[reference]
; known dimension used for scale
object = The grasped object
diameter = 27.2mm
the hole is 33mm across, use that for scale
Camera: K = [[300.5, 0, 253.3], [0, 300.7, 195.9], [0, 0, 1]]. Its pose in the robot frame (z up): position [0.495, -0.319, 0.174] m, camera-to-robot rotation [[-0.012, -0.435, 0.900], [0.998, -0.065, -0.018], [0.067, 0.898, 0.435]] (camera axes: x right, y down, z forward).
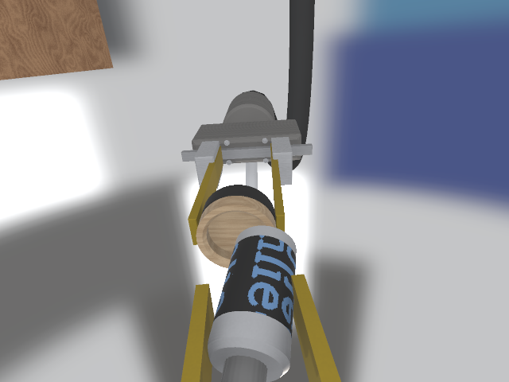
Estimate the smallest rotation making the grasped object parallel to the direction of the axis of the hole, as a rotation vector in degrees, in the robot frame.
[0, -7, -8]
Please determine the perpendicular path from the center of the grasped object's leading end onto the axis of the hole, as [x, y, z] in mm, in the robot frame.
[1.5, -16.2, 12.9]
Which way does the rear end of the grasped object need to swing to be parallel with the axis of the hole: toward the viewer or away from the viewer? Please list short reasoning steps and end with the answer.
Leading end at [266, 245]
50 mm back along its center line: [247, 358]
If it were straight, that would be at [268, 348]
The difference has a component of 13.6 px away from the viewer
At about 1.96 px/mm, that's 13.6 / 1.96 = 6.9 mm
Its rear end leans asin(6.9 / 50) = 8° that way, so its leading end points toward the viewer
So: Toward
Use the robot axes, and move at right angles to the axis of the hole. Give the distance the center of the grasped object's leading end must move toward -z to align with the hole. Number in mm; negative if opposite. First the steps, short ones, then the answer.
Move to the right ≈ -14.7 mm, along [-0.03, 0.99, 0.12]
Move away from the viewer ≈ 14.7 mm, along [0.07, -0.11, 0.99]
z: -14.7 × 0.12 + 14.7 × 0.99 = 12.8 mm
So: -12.8
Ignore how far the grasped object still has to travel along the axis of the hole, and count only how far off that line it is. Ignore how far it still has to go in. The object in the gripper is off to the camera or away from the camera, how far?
To the camera, 14.7 mm.
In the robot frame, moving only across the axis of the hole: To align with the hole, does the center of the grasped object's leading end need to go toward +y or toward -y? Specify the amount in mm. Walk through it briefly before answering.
Move to the right ≈ -14.7 mm, along [-0.03, 0.99, 0.12]
Move away from the viewer ≈ 14.7 mm, along [0.07, -0.11, 0.99]
y: -14.7 × 0.99 + 14.7 × -0.11 = -16.2 mm
So: 16.2 mm -y
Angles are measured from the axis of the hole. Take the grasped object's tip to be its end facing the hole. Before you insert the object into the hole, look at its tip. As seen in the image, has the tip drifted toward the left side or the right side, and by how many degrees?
The right side, 7 degrees
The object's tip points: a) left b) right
b
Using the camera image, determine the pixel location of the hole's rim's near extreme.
[237, 213]
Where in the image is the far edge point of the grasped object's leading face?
[265, 262]
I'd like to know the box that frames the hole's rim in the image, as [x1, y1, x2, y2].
[205, 213, 267, 262]
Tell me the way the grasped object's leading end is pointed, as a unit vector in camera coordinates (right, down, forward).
[0.15, -0.60, 0.79]
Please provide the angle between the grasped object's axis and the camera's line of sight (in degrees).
47
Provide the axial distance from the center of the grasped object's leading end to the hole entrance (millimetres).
21.8
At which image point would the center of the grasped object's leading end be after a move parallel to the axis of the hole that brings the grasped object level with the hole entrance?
[265, 218]
